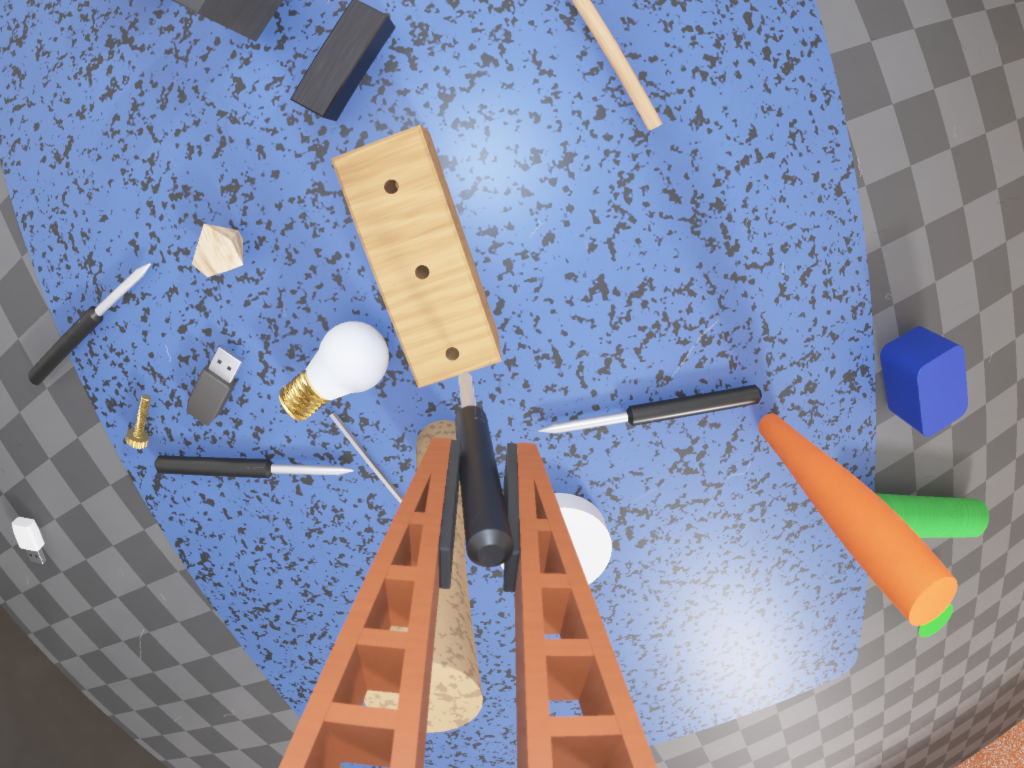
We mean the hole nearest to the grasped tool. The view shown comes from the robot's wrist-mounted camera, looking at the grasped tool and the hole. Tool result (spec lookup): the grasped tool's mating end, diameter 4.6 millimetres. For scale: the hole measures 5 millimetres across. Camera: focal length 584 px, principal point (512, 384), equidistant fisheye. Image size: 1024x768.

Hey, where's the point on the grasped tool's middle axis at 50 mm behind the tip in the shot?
(472, 433)
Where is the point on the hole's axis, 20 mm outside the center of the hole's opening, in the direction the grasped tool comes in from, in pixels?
(449, 373)
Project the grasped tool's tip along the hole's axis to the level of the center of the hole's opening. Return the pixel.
(464, 367)
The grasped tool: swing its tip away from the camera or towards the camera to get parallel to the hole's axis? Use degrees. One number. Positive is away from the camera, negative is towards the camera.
-1
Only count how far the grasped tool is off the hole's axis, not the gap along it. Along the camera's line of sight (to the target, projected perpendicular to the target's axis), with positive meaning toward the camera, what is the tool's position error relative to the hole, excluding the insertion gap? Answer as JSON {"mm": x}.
{"mm": -5}
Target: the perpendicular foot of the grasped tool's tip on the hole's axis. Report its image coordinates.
(451, 358)
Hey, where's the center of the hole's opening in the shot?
(452, 353)
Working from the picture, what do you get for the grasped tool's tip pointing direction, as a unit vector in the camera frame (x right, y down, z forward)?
[-0.12, -0.35, 0.93]
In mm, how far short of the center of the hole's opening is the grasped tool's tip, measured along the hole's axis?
5 mm
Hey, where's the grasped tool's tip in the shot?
(464, 372)
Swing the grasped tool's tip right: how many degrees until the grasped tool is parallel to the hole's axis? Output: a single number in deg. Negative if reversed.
4
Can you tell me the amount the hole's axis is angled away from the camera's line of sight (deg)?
19°
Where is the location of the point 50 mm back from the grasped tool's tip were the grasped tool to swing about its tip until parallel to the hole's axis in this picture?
(460, 436)
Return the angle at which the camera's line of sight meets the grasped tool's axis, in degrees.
19°
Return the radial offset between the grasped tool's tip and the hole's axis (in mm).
7 mm
